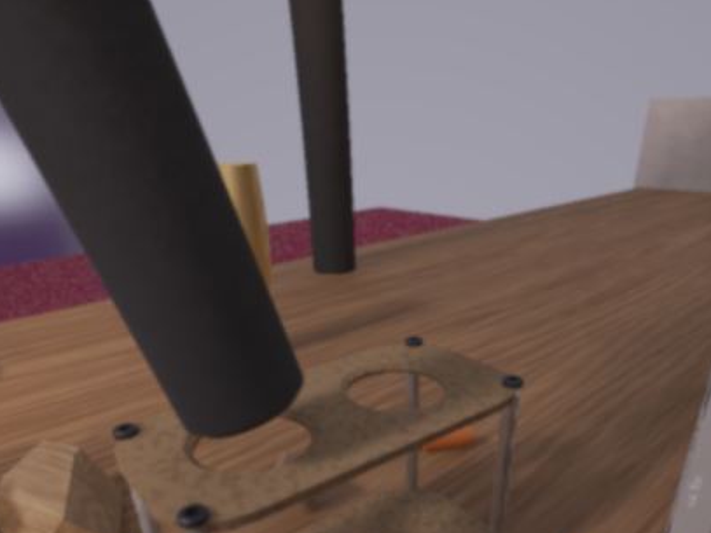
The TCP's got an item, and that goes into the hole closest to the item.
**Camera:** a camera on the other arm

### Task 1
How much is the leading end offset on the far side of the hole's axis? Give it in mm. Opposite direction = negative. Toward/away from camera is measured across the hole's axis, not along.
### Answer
-7

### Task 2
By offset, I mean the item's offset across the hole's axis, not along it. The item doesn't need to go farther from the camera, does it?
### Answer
Yes, it does.

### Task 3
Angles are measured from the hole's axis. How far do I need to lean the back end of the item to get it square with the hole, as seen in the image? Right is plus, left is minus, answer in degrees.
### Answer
16°
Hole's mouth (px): (252, 436)
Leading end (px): (247, 405)
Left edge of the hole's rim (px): (191, 444)
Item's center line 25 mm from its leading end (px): (198, 304)
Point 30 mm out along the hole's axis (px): (235, 319)
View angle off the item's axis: 66°

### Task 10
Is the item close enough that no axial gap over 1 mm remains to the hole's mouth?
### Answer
No
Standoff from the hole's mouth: 12 mm
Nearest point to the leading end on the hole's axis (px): (246, 393)
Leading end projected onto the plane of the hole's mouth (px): (253, 449)
